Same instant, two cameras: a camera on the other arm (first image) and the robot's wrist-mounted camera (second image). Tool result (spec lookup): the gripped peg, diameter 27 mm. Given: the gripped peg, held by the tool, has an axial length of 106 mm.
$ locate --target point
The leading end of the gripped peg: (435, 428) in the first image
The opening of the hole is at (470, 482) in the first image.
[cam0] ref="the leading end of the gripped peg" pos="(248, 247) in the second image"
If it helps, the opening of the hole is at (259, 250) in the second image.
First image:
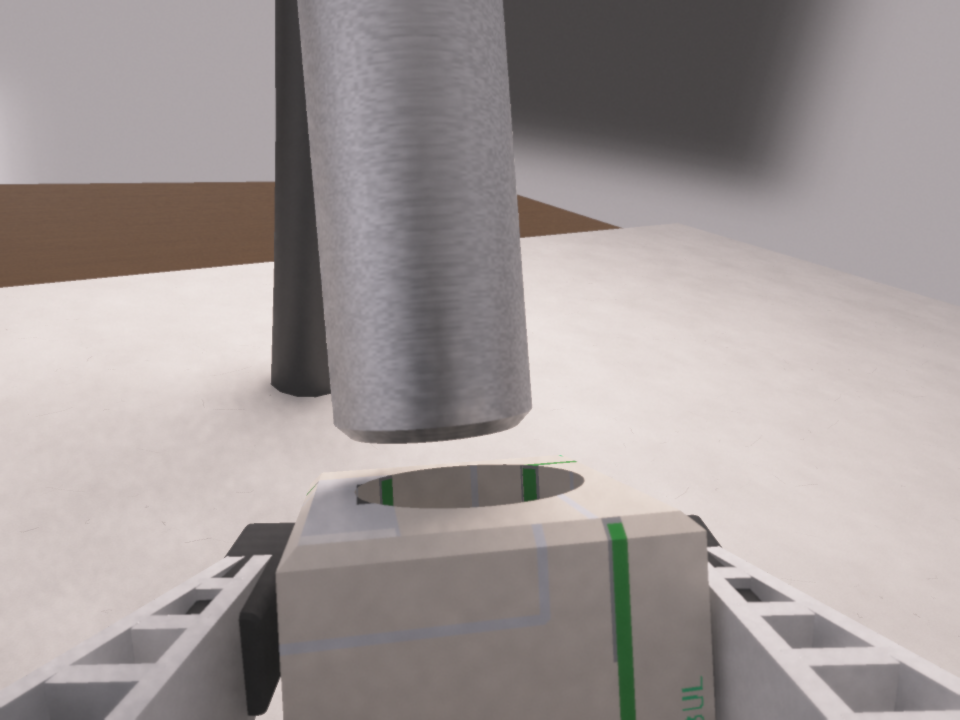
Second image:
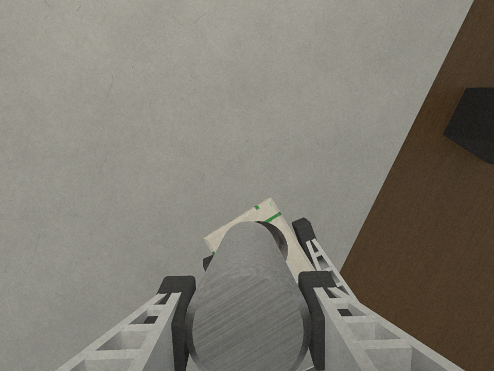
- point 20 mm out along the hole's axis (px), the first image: (462, 331)
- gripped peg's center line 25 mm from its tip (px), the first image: (420, 245)
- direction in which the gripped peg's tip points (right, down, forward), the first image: [0.08, 1.00, 0.04]
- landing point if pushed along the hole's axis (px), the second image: (248, 246)
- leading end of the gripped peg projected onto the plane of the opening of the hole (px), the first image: (437, 479)
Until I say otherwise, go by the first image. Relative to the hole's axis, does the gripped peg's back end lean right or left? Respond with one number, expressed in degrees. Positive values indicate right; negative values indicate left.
-2
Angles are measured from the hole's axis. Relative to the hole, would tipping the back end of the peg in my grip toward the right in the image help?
Yes
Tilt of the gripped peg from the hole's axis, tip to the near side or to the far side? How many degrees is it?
far side, 2°
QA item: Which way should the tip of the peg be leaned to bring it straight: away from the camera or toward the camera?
The tip should be leaned 2° toward the camera.
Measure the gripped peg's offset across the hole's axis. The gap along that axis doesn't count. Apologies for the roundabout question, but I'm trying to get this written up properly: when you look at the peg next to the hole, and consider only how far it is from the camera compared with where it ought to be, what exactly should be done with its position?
Move it closer to the camera
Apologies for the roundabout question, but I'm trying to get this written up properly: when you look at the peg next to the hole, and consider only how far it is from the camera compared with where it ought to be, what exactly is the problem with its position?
It's too far from the camera
